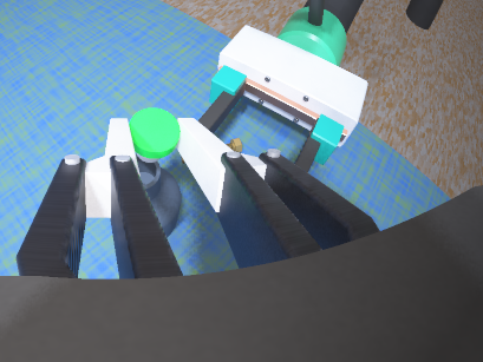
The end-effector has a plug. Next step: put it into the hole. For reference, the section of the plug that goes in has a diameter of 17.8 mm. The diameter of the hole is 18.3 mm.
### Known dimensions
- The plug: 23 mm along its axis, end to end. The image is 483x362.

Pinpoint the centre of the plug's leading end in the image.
(149, 150)
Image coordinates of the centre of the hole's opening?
(140, 170)
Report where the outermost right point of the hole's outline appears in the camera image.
(156, 169)
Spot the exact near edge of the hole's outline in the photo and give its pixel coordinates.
(141, 185)
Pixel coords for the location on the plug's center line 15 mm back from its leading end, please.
(152, 136)
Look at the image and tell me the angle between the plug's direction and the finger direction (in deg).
48
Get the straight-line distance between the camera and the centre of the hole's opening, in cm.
17.7 cm
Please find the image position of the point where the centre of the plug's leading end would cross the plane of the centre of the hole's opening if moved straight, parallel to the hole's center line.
(150, 161)
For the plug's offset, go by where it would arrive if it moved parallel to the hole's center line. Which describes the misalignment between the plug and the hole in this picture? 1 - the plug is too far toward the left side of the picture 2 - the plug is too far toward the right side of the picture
2
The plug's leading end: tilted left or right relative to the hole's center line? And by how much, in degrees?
8° left
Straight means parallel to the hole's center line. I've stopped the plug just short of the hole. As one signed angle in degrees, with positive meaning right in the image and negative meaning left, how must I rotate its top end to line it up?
-8°
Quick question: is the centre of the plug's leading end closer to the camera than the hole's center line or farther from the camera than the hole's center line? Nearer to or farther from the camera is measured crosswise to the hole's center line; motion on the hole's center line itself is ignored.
Farther
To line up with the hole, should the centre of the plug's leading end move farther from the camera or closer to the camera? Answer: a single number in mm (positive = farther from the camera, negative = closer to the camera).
-4.9
